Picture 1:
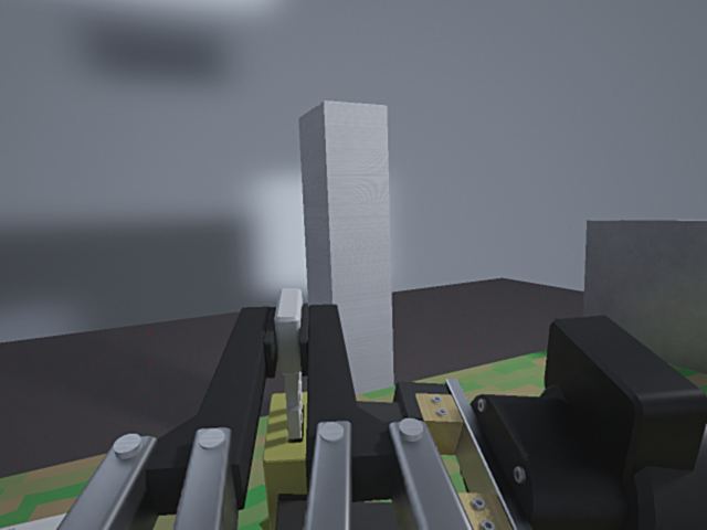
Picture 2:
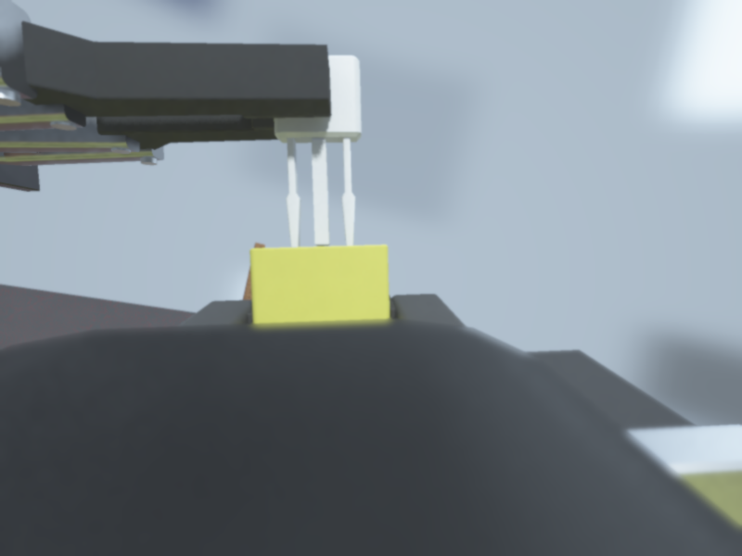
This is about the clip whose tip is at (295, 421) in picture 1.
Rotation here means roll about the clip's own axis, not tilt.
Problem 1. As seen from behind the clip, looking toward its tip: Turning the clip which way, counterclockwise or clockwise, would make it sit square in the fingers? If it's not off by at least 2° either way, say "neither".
neither
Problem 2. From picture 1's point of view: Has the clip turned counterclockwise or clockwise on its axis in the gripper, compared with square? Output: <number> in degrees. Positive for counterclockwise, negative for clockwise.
0
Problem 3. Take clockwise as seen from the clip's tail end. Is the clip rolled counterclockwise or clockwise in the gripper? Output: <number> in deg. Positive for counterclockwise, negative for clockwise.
0
